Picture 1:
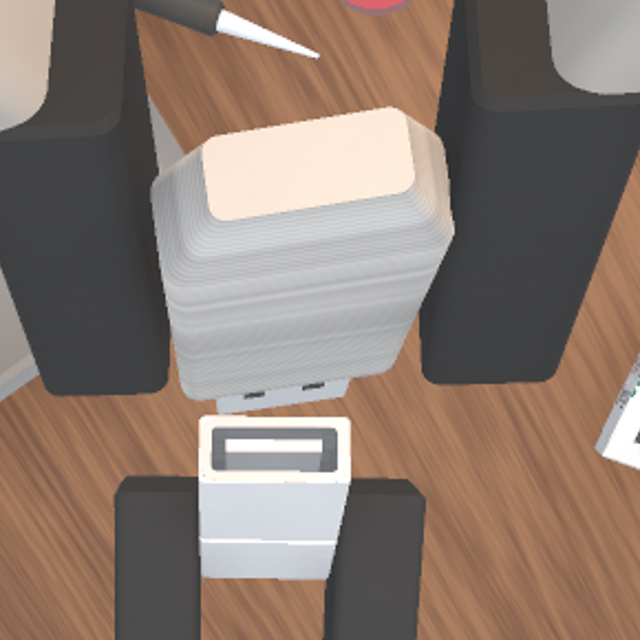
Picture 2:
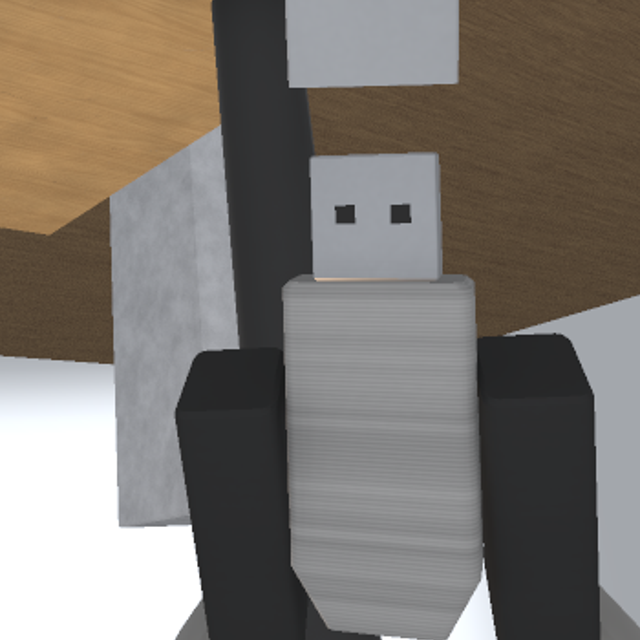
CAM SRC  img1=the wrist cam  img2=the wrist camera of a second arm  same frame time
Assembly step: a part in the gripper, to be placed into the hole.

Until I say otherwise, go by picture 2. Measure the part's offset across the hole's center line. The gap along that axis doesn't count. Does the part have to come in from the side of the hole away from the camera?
Yes
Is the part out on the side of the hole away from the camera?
Yes
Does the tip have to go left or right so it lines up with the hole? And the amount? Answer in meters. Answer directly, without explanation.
0.000 m
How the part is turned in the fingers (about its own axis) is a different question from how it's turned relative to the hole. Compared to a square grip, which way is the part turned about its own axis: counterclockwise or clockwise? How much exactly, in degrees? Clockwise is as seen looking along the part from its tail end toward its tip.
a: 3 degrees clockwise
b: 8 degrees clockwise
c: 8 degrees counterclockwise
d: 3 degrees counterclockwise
c
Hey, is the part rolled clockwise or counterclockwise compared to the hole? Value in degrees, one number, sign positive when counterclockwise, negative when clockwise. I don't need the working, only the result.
9
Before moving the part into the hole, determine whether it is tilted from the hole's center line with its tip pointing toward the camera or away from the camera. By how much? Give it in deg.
18 degrees away
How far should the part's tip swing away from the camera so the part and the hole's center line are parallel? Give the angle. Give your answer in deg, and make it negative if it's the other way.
-18
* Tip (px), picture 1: [278, 383]
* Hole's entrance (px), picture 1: [274, 449]
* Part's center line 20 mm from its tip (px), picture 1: [287, 313]
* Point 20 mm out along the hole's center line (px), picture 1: [285, 327]
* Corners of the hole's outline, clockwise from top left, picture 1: [211, 426], [337, 427], [338, 472], [210, 471]
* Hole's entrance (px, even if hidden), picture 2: [372, 76]
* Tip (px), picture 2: [374, 154]
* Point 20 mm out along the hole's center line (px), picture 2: [376, 274]
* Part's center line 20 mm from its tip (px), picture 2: [380, 361]
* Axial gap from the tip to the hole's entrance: 0.008 m
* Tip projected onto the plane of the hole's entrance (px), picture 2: [372, 71]
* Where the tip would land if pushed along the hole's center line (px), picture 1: [273, 429]
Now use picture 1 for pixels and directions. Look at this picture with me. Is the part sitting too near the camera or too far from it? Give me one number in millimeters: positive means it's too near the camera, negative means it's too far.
-2 mm
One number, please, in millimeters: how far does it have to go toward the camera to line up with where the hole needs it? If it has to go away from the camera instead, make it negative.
+2 mm
